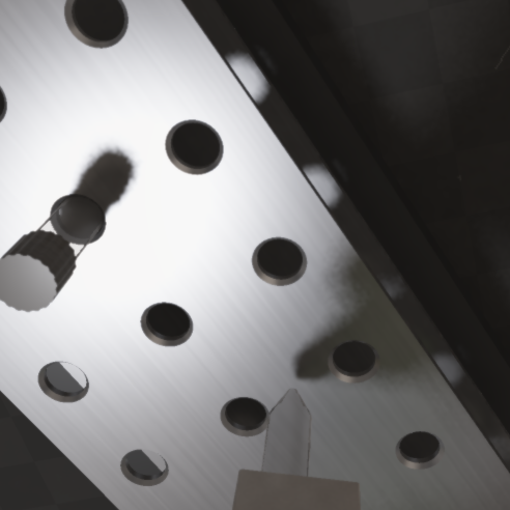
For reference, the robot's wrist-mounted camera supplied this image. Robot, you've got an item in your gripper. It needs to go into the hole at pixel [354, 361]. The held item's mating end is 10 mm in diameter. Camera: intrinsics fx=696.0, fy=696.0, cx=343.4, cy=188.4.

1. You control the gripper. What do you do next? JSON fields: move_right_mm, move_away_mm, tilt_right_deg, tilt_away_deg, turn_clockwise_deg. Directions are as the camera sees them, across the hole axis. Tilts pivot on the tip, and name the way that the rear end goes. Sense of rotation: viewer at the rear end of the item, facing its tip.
{"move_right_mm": 14.4, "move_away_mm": -6.8, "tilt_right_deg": -1, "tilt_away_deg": -2, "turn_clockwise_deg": 0}
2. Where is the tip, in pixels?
[292, 392]
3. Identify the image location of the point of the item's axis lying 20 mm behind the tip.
[286, 455]
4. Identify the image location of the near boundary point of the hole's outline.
[355, 343]
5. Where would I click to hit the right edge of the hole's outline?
[375, 363]
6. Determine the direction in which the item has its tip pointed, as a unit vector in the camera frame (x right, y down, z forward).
[0.00, -0.42, 0.91]
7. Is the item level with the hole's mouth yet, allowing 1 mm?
No
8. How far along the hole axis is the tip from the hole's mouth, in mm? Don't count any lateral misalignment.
4 mm
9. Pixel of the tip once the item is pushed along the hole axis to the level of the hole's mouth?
[294, 381]
